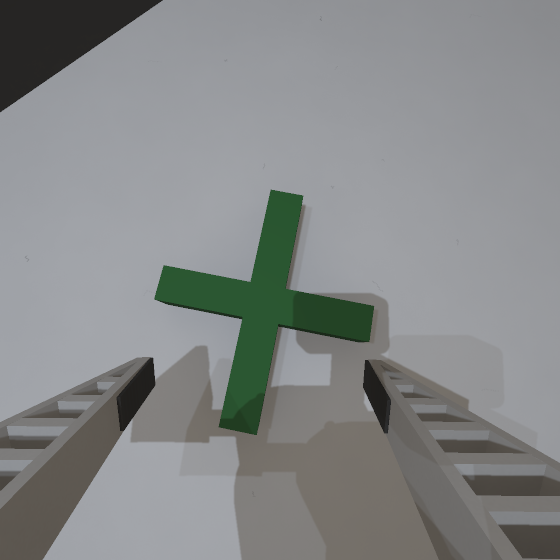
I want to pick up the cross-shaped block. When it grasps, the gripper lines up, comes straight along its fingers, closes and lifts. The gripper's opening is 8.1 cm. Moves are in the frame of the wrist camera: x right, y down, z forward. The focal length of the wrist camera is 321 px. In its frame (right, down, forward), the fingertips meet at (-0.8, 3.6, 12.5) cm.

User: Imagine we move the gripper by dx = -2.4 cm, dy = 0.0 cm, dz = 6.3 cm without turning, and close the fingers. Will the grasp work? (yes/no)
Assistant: yes

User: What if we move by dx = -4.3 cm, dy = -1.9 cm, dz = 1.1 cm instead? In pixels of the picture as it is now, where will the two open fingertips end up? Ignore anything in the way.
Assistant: (63, 319) and (255, 321)

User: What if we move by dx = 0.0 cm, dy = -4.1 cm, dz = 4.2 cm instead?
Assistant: (186, 268) and (342, 270)

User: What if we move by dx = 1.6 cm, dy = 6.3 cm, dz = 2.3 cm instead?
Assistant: (209, 493) and (385, 494)
